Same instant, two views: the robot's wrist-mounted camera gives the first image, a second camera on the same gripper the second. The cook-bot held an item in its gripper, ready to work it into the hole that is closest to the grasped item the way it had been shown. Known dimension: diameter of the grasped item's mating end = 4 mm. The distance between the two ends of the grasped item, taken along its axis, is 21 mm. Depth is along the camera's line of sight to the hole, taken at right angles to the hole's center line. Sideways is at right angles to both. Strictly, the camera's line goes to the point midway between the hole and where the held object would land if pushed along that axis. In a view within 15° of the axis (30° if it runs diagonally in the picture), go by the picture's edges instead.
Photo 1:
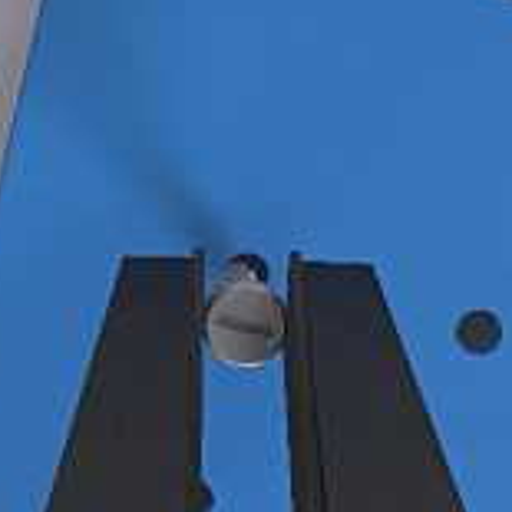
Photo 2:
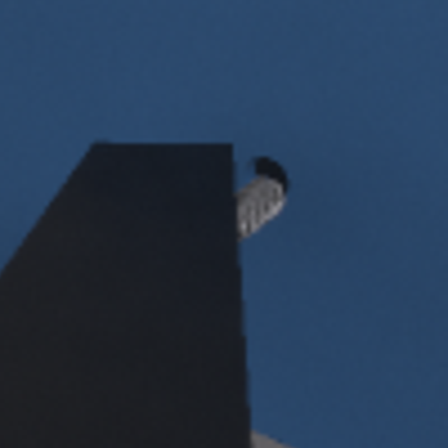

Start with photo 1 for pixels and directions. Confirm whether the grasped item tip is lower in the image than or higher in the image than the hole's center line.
Lower
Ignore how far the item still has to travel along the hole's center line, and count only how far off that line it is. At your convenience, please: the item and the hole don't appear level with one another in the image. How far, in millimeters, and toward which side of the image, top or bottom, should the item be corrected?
Toward the top, 1 mm
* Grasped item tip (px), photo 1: (237, 283)
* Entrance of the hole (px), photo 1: (247, 275)
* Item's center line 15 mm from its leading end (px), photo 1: (242, 312)
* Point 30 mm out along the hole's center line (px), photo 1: (260, 339)
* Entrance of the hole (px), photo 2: (265, 180)
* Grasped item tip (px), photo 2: (266, 196)
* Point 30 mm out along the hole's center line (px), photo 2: (103, 299)
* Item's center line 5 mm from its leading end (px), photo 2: (243, 213)
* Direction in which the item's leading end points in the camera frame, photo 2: [0.39, -0.30, 0.87]
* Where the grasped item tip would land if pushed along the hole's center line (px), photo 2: (271, 192)
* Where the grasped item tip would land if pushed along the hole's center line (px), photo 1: (236, 281)
